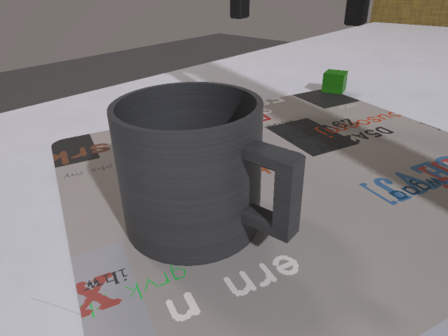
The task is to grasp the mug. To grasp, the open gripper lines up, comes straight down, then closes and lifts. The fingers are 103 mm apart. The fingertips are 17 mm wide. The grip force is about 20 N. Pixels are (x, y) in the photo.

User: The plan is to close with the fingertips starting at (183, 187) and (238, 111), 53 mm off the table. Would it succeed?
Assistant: Yes
